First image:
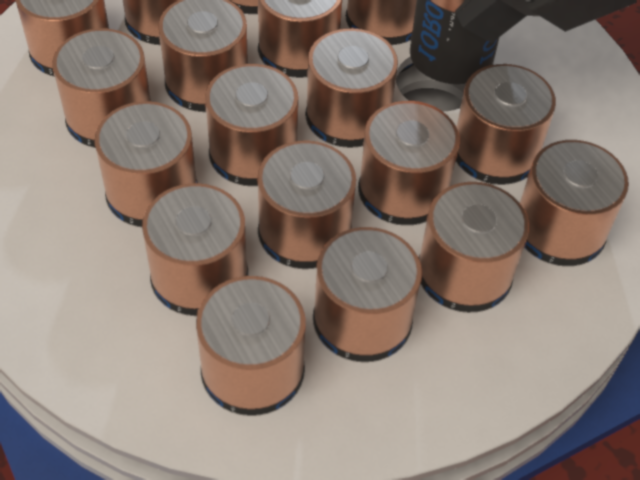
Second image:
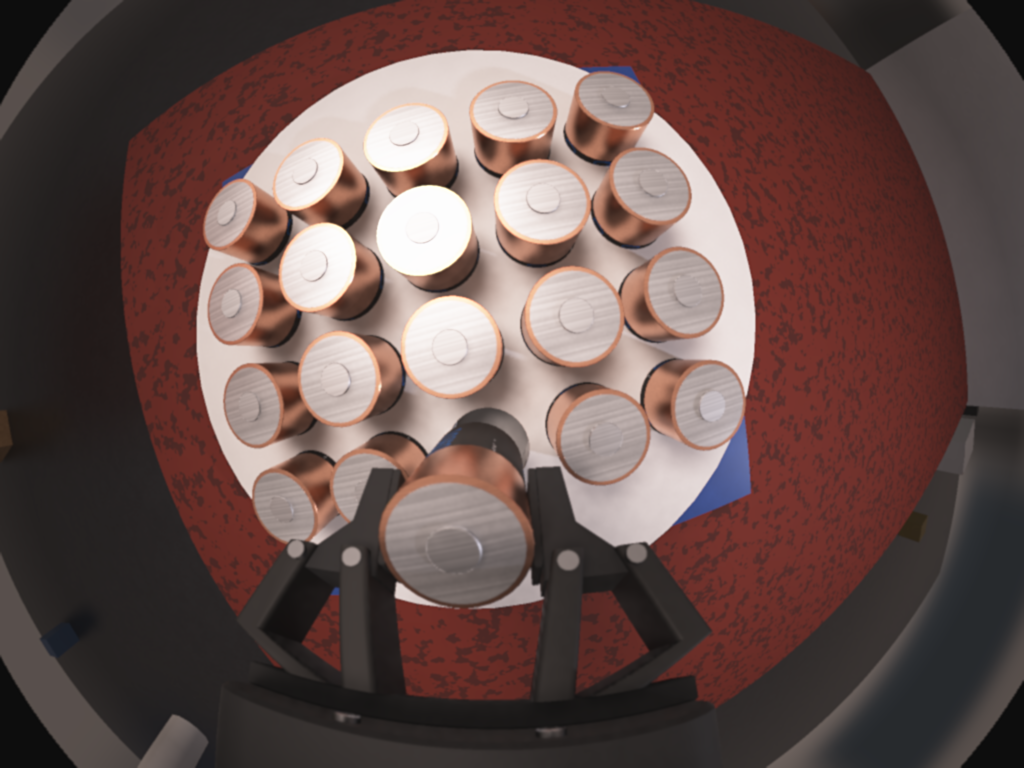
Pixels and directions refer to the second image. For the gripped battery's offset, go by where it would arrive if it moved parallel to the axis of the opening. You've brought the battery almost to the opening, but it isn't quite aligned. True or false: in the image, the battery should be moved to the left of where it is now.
False
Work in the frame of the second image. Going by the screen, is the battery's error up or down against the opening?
The error is down on the screen.
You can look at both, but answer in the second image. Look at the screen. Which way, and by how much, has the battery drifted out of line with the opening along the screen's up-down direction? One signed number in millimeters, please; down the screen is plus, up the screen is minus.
+2 mm
